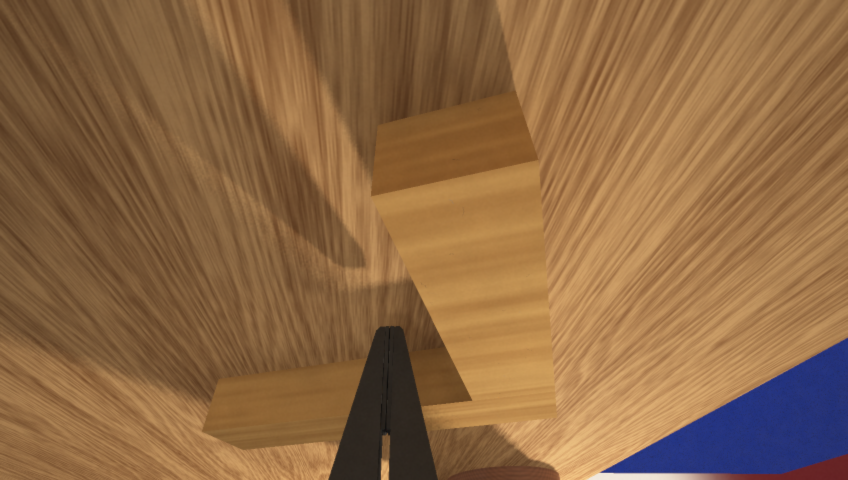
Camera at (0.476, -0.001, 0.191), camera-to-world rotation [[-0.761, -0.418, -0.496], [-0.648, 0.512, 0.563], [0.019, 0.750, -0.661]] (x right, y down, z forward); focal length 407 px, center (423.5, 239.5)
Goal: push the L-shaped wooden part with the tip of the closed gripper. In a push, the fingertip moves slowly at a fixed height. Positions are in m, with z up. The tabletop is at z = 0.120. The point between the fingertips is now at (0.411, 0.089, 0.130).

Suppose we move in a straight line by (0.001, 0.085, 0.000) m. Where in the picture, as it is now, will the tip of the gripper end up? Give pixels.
(265, 407)

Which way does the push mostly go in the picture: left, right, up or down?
left

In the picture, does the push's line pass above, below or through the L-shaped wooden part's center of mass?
Above it

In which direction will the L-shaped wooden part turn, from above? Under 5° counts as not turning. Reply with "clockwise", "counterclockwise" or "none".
counterclockwise

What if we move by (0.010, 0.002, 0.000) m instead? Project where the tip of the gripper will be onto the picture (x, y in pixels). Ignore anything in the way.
(359, 321)
